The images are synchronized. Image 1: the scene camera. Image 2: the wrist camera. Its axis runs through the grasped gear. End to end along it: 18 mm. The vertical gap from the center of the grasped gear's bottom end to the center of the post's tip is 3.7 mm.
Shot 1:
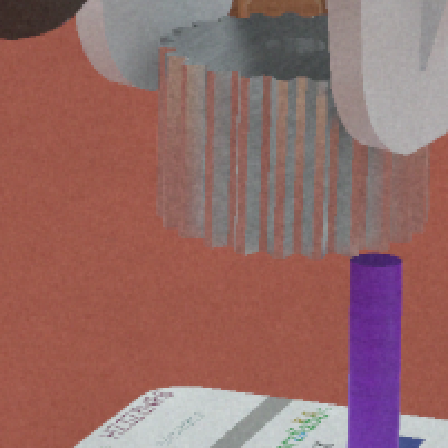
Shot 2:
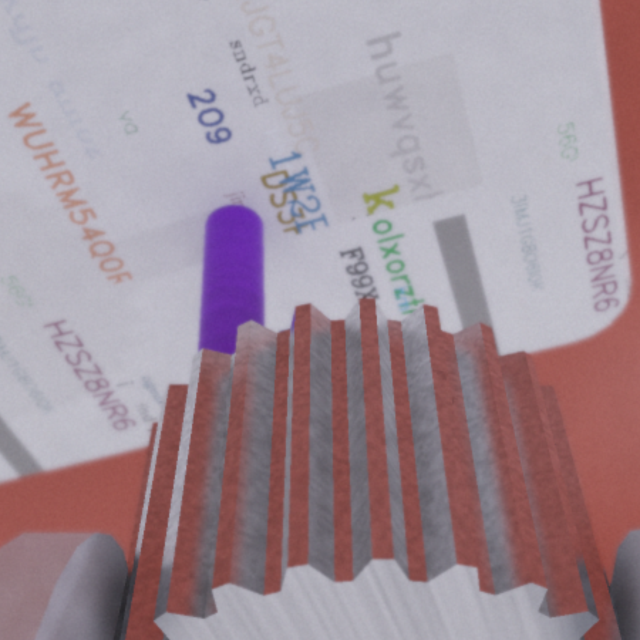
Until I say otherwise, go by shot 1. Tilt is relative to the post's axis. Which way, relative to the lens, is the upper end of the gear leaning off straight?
Toward the lens
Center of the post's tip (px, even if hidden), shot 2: (229, 442)
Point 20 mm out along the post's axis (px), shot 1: (380, 64)
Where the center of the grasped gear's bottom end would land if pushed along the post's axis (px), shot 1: (291, 250)
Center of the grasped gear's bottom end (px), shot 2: (358, 456)
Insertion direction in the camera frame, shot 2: [-0.07, -0.66, 0.75]
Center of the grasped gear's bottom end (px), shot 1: (291, 214)
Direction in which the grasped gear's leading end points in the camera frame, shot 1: [-0.01, 0.98, 0.21]
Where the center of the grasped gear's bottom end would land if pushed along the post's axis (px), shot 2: (354, 414)
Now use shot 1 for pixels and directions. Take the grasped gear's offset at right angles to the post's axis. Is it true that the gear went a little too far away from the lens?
Yes
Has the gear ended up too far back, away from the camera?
Yes
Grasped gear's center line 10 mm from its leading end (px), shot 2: (364, 587)
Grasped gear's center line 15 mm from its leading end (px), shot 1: (295, 72)
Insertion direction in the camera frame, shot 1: [0.00, 0.99, 0.15]
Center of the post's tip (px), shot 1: (376, 260)
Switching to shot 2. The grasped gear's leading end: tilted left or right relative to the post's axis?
Right
